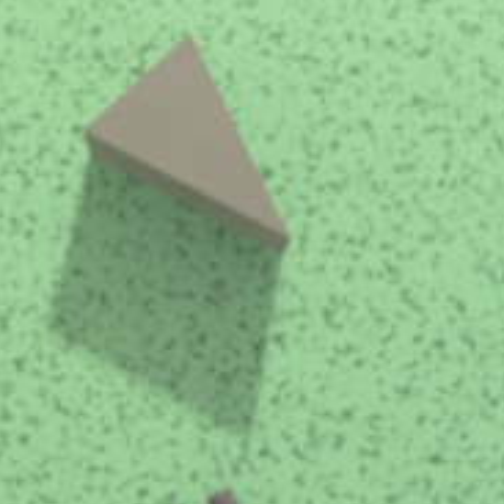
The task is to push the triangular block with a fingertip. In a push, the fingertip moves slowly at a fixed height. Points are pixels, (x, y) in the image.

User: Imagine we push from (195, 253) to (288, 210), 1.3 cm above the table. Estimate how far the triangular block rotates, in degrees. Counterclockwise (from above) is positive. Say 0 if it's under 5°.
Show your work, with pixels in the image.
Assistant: In the image, it goes mostly right.
The center of mass is at (187, 145).
The push's line passes below the center of mass.
Pushing right, below the center of mass, turns it counterclockwise.
Answer: 29
